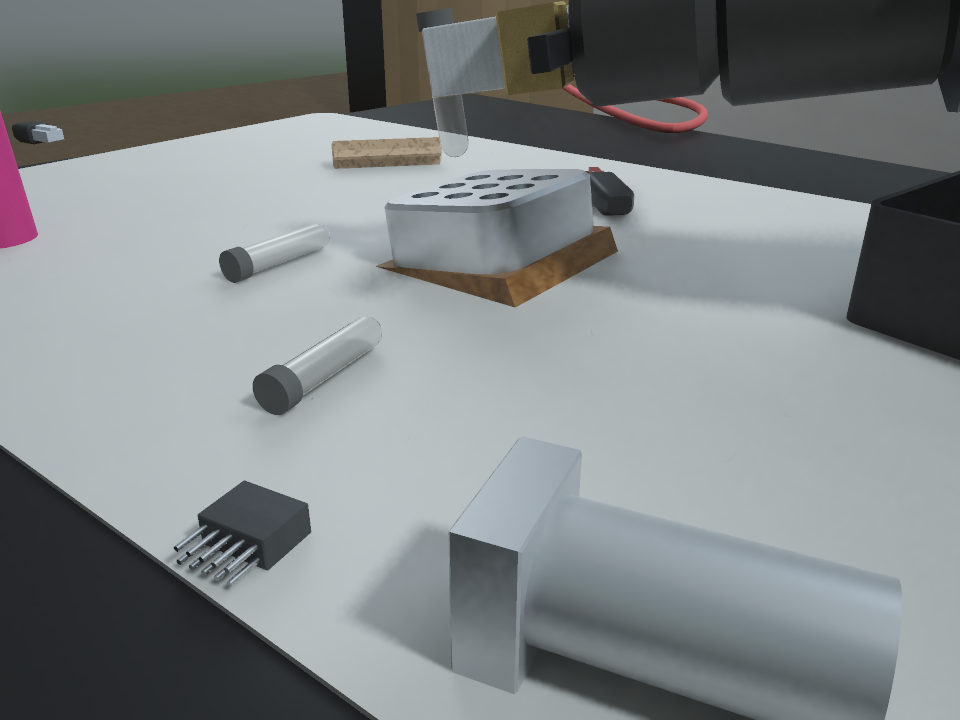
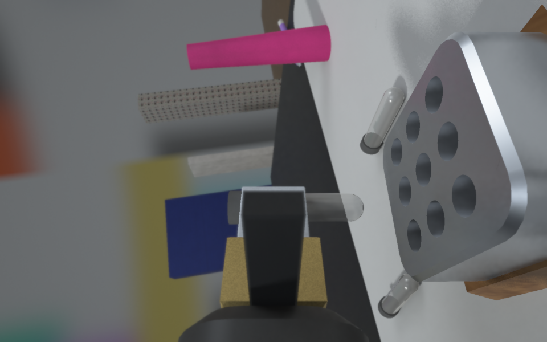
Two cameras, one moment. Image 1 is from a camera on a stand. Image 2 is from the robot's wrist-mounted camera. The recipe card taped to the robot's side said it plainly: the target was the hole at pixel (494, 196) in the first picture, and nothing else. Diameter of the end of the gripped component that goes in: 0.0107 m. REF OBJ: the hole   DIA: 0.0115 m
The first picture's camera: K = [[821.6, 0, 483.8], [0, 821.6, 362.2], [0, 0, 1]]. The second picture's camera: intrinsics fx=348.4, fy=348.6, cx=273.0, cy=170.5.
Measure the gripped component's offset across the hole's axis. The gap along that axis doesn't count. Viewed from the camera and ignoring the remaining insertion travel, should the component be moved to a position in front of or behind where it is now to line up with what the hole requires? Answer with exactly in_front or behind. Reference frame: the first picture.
in_front

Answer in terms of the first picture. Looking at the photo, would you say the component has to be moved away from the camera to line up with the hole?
No

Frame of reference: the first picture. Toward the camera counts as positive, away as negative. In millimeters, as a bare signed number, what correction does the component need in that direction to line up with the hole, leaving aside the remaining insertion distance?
5

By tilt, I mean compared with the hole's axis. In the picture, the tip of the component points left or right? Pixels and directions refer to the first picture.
right

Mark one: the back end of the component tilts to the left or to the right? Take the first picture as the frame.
left

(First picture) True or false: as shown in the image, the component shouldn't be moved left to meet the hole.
True

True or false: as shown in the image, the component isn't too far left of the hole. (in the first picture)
False

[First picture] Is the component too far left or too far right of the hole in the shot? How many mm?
Left, 12 mm
